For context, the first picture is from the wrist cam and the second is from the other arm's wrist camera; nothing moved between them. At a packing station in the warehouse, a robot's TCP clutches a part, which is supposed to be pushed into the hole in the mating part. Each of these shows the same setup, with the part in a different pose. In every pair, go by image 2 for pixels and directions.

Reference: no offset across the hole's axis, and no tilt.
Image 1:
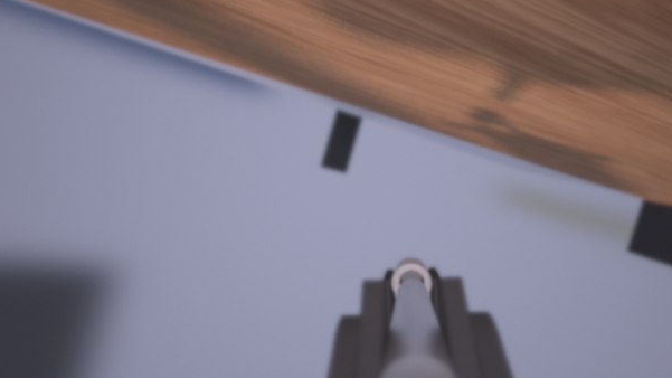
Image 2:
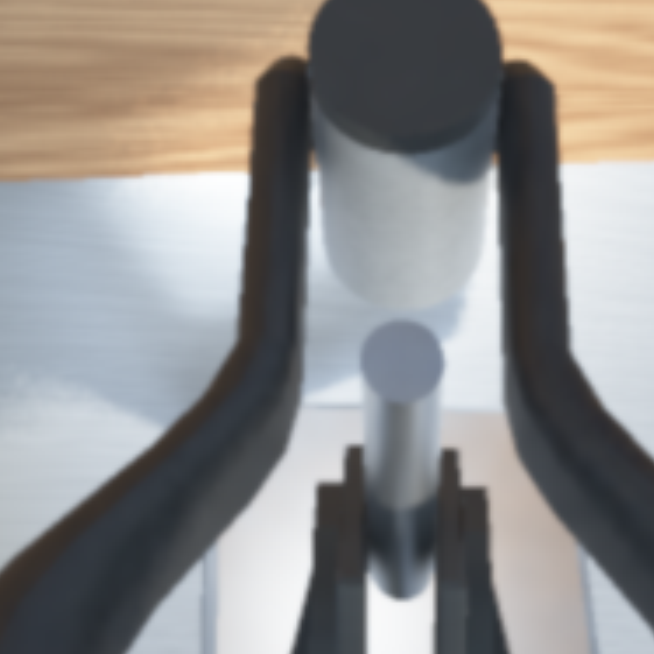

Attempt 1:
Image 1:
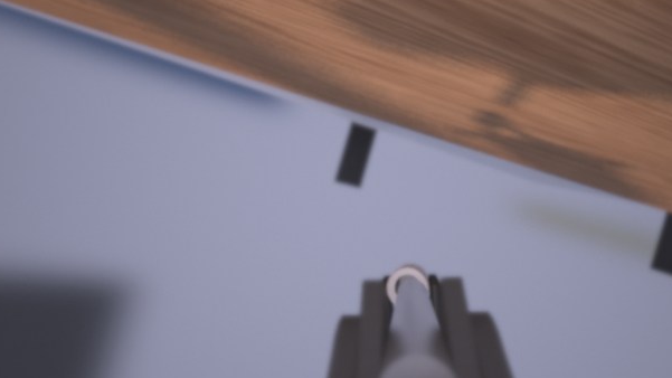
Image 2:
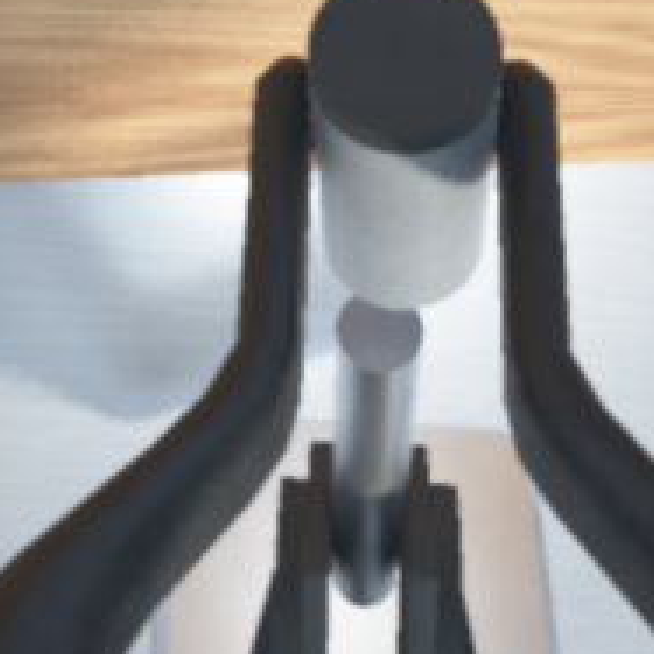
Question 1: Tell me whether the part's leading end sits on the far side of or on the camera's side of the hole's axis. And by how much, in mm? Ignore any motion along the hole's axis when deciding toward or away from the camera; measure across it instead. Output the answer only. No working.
0 mm
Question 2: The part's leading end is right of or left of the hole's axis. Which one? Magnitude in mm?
Left, 2 mm

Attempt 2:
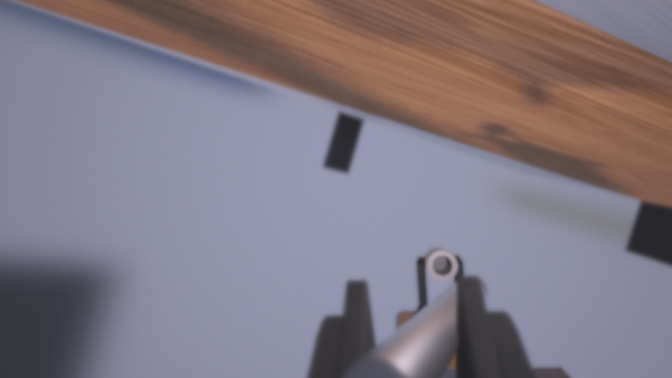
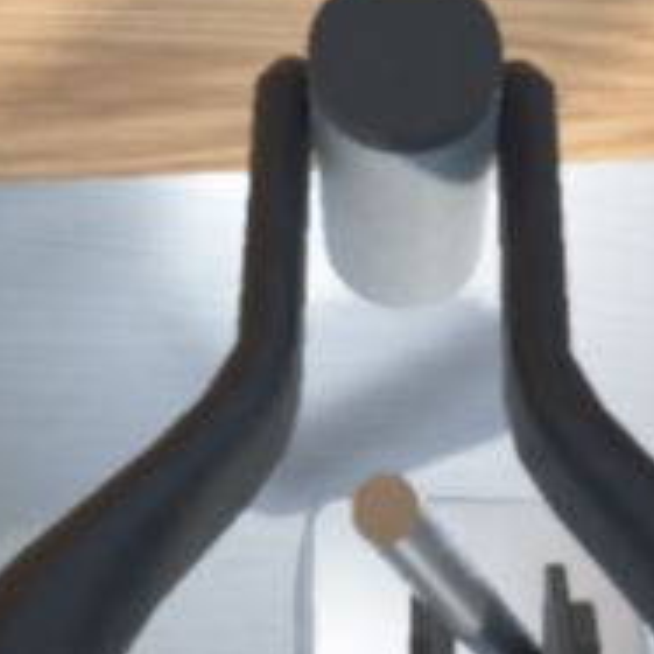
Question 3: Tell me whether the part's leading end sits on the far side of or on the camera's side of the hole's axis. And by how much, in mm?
Camera's side, 1 mm
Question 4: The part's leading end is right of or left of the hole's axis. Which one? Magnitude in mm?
Left, 2 mm

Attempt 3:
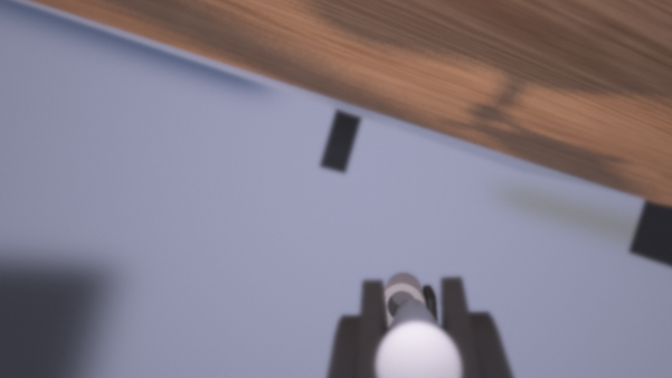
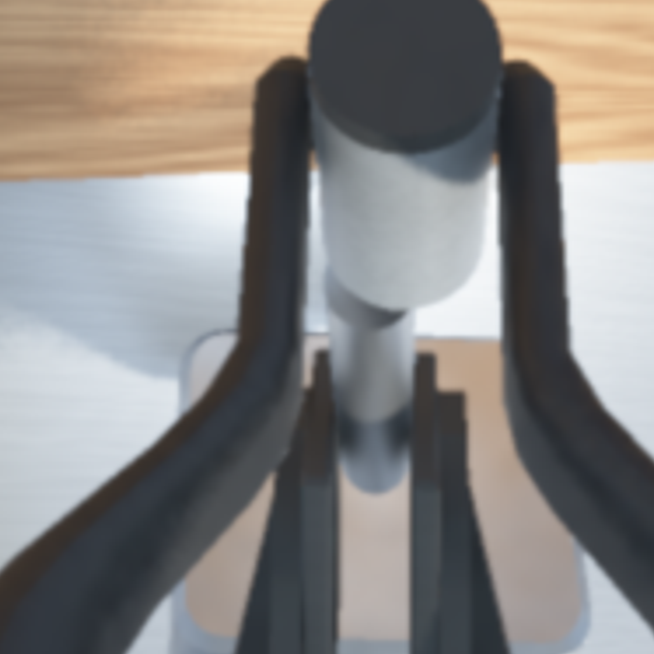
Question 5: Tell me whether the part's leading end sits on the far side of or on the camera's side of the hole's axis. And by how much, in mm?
Camera's side, 1 mm
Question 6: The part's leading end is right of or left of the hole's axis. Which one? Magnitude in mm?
Left, 2 mm
